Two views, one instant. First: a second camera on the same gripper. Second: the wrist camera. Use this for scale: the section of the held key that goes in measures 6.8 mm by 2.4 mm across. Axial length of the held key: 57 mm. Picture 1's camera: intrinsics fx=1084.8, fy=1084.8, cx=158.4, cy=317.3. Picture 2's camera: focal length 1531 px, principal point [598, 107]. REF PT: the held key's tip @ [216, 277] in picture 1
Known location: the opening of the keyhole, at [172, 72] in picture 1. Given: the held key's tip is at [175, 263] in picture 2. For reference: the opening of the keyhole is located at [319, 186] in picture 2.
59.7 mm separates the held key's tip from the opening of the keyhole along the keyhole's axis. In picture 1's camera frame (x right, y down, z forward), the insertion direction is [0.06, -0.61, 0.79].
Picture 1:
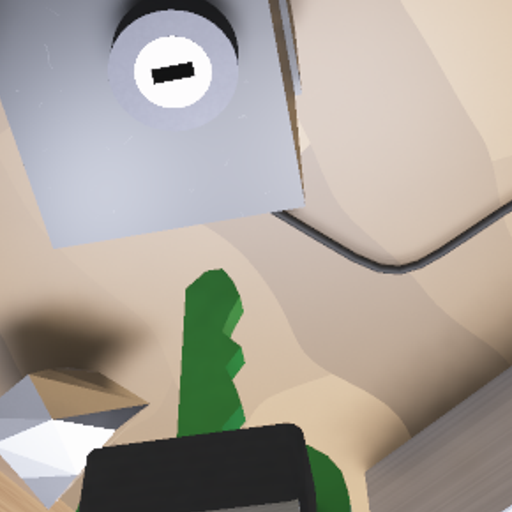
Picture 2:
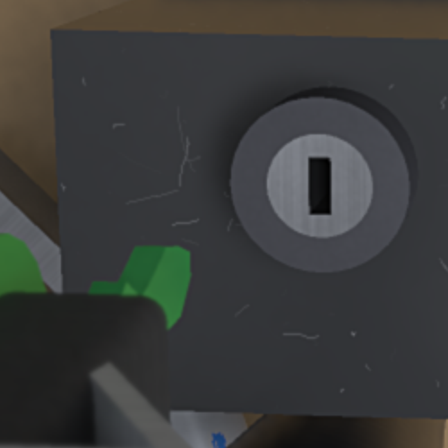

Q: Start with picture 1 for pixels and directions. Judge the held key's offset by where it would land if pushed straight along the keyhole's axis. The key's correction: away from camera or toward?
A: Away from the camera.
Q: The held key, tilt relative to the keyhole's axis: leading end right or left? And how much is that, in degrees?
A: 0.0°
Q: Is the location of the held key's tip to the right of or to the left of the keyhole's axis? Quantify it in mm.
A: 7.9 mm right
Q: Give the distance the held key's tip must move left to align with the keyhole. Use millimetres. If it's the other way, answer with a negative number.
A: 7.9
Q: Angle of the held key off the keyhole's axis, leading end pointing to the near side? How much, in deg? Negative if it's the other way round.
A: 0.0
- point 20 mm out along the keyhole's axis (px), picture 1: [167, 130]
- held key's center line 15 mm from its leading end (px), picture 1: [214, 356]
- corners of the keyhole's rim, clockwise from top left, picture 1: [149, 69], [192, 61], [195, 76], [153, 84]
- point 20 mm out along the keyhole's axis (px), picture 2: [282, 229]
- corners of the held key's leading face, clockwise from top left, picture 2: [160, 251], [189, 252], [190, 276], [161, 275]
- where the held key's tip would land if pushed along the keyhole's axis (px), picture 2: [323, 120]
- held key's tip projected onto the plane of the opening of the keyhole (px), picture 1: [221, 66]
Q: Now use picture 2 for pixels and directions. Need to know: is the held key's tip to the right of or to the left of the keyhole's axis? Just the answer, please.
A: right
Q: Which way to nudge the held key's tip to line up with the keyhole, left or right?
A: left
